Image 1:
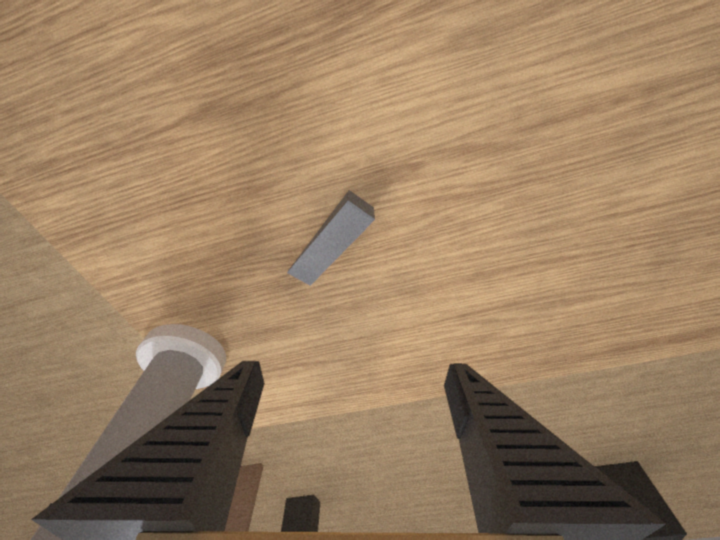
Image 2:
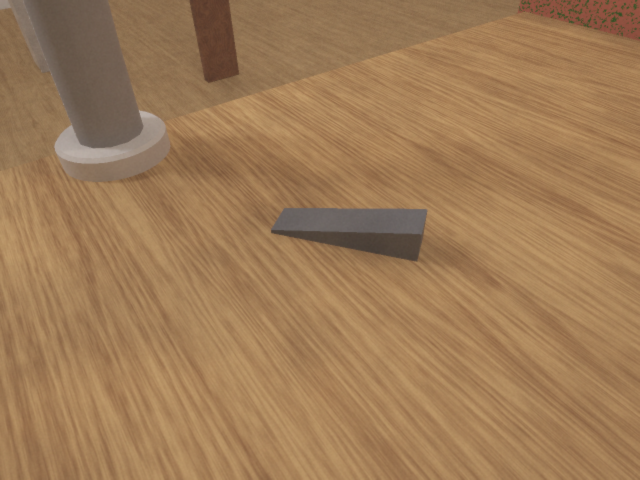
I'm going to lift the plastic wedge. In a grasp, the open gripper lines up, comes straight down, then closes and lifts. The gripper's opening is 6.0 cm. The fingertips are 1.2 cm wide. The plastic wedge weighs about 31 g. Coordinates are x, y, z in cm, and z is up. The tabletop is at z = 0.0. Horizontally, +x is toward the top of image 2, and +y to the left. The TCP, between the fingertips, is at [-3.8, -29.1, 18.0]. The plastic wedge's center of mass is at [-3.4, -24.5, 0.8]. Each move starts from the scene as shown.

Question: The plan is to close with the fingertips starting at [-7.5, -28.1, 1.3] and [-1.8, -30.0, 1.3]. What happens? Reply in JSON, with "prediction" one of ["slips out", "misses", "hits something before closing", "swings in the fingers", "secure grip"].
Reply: {"prediction": "misses"}

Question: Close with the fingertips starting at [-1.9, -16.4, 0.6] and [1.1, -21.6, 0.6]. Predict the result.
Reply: A finger catches its edge, and pushes it aside.
